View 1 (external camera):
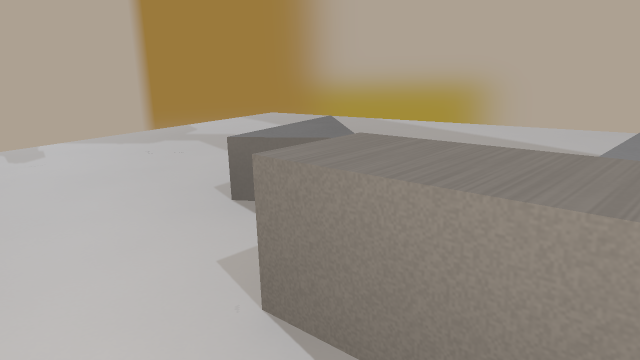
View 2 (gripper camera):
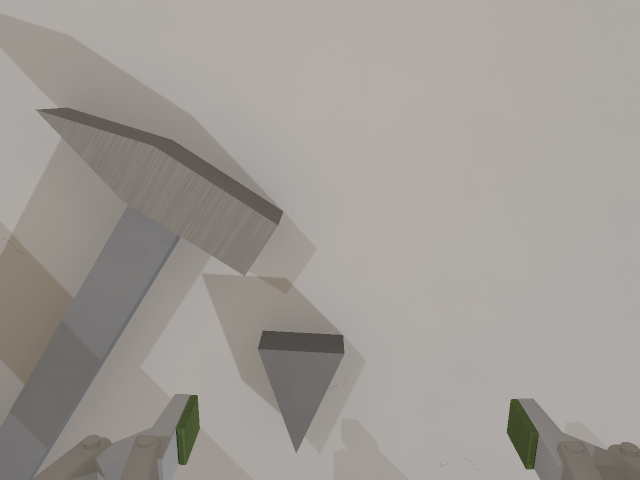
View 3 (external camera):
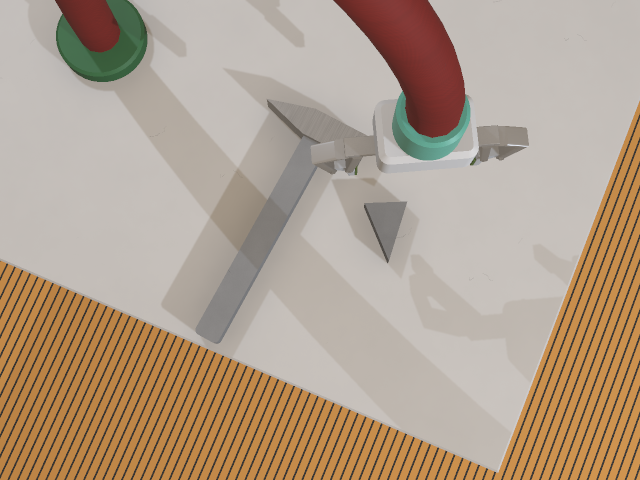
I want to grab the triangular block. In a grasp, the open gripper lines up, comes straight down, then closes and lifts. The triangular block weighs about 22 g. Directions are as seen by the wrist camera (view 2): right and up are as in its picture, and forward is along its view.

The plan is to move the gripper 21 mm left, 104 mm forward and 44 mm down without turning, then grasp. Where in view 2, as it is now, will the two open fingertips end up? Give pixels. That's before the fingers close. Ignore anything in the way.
[204, 429] and [397, 432]

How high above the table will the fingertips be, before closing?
10 mm

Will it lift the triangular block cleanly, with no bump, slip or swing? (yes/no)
yes

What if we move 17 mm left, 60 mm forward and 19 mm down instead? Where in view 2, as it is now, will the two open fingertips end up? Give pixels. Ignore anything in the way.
[191, 409] and [420, 412]
